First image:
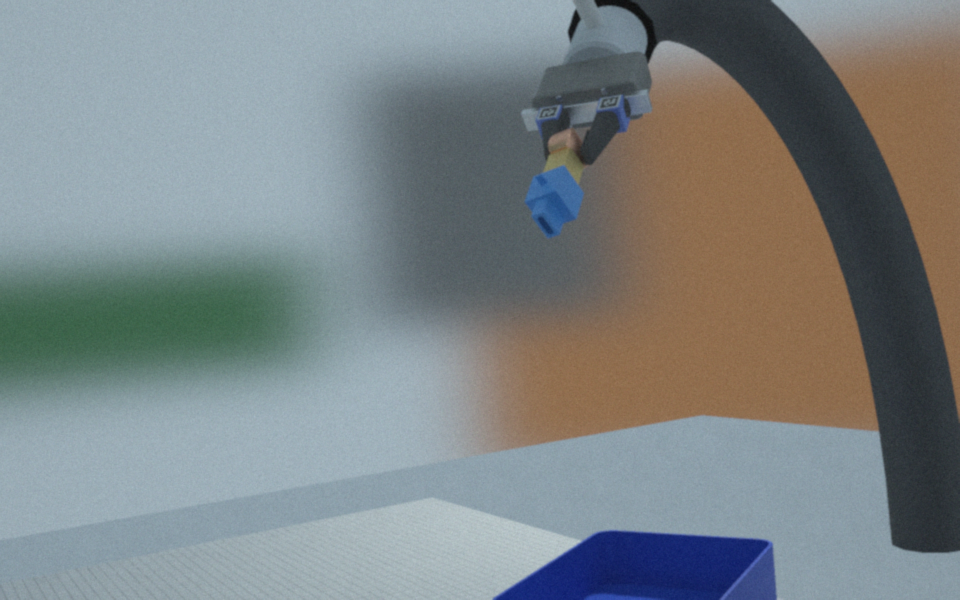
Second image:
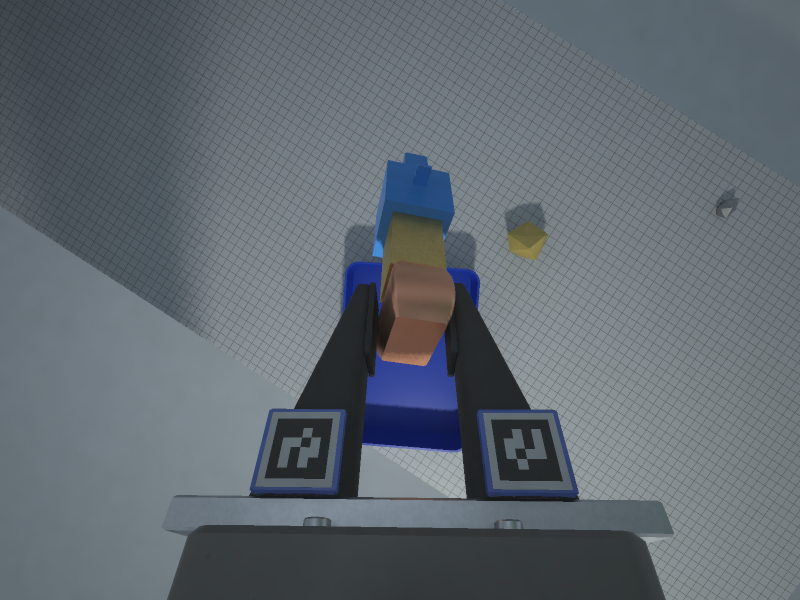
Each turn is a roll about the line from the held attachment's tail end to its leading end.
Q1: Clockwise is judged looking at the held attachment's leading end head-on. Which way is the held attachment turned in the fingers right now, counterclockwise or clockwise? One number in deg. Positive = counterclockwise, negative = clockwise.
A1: 14.1
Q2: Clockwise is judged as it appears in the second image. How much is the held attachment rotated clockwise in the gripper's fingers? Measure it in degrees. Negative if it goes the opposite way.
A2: 14.1
